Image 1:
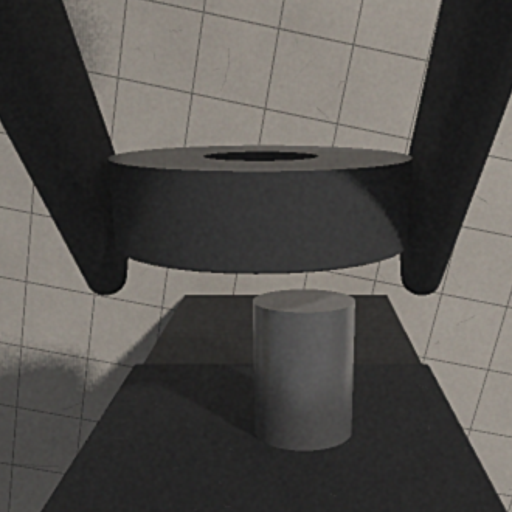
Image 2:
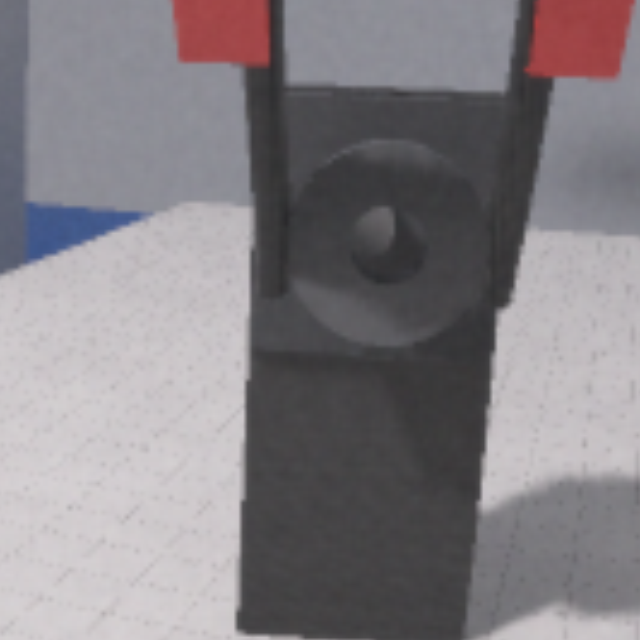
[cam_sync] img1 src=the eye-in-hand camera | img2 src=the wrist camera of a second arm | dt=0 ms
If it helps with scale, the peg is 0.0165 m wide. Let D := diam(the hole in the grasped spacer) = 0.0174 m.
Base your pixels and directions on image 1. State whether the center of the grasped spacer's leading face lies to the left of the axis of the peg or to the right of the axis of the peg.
Left

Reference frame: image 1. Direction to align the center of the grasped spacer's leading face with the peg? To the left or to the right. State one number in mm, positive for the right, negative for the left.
7

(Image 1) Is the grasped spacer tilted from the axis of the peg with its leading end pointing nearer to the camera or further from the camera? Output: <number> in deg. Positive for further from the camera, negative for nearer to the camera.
2
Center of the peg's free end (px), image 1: (303, 300)
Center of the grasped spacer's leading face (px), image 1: (262, 242)
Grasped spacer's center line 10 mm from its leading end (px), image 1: (261, 176)
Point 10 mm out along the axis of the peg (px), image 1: (304, 237)
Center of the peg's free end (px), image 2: (360, 227)
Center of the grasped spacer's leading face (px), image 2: (387, 237)
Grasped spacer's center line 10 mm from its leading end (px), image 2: (388, 244)
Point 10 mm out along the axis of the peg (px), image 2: (359, 235)
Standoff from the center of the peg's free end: 9 mm
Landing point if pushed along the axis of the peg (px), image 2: (387, 230)
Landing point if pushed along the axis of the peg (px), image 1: (263, 299)

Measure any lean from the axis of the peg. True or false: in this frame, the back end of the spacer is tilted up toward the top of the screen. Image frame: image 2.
True
